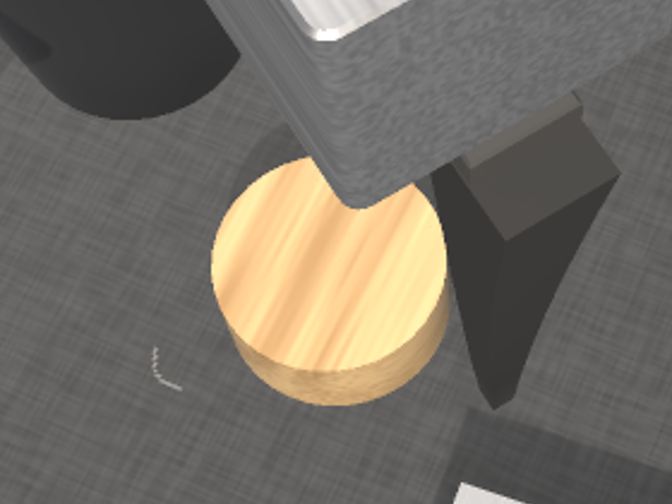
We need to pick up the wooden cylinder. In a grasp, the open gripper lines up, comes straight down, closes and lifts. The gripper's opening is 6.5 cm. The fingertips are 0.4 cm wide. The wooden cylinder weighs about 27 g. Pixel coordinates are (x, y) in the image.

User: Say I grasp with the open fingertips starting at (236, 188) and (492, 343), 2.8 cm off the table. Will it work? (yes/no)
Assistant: no
